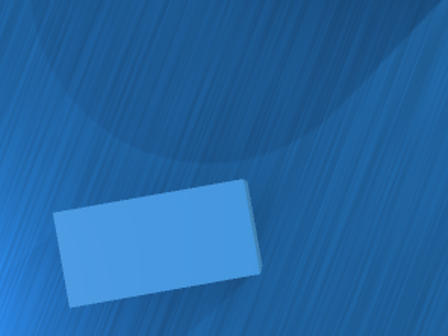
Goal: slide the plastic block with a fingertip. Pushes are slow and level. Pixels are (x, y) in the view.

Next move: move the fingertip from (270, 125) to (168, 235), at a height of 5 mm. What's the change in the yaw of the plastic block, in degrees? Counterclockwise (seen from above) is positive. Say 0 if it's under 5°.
-30
